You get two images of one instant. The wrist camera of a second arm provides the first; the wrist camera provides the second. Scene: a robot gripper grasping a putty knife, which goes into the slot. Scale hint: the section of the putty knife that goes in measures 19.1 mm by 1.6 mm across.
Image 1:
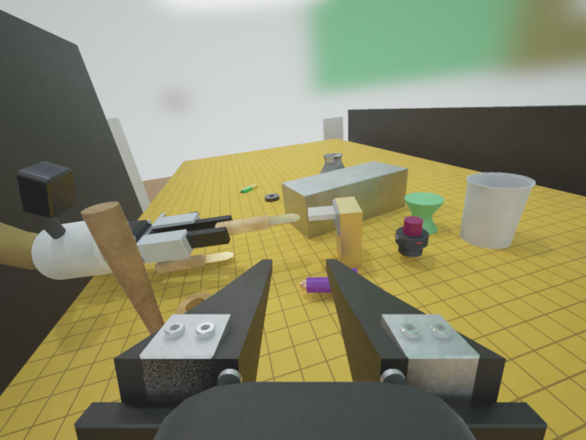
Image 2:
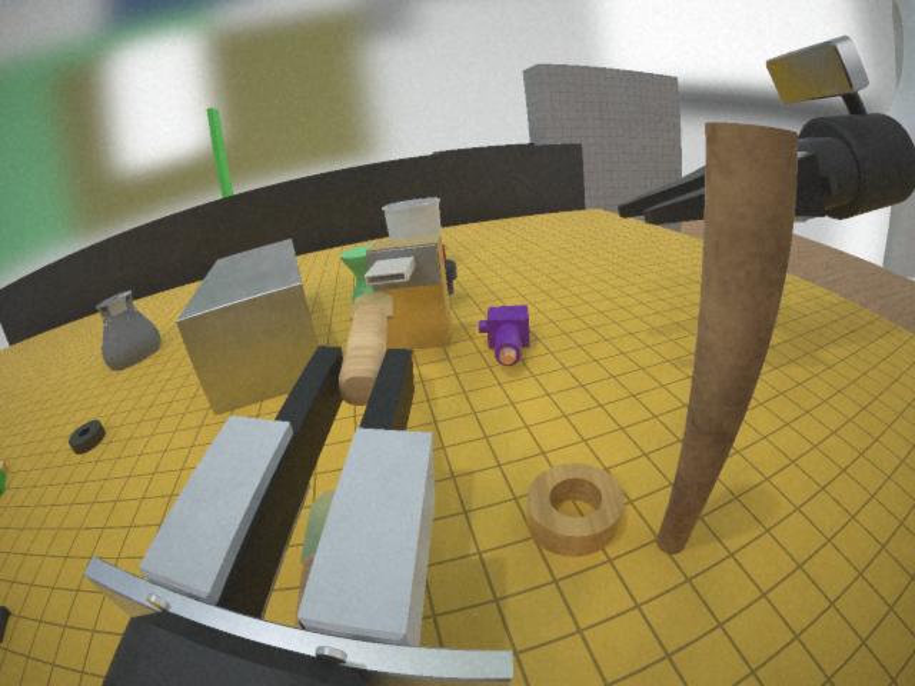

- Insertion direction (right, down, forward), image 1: [0.99, -0.08, -0.07]
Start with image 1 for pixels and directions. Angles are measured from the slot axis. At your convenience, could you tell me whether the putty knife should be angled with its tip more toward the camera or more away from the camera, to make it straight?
Toward
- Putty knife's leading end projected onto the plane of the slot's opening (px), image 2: (379, 286)
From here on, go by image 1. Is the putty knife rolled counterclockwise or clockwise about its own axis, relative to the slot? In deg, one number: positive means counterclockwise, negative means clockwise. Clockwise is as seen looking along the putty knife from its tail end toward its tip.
-7
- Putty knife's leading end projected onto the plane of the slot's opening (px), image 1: (308, 216)
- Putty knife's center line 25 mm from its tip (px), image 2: (372, 310)
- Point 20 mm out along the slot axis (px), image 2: (377, 290)
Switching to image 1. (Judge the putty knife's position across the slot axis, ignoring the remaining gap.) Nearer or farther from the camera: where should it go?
nearer
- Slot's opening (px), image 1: (308, 214)
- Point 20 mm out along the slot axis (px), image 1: (290, 215)
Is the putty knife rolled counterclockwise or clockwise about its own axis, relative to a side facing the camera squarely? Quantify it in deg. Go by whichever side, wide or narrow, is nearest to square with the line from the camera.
Unclear from this view: somewhere between 52° clockwise and 23° clockwise. A closer look or another angle would help.
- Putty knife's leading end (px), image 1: (299, 216)
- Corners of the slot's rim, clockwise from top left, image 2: (366, 277), (403, 273), (404, 279), (368, 283)
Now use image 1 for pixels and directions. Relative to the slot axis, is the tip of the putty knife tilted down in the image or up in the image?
Up
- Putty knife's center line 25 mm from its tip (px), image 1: (278, 220)
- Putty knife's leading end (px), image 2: (374, 293)
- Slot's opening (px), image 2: (385, 278)
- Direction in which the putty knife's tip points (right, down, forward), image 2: [-0.14, -0.43, 0.89]
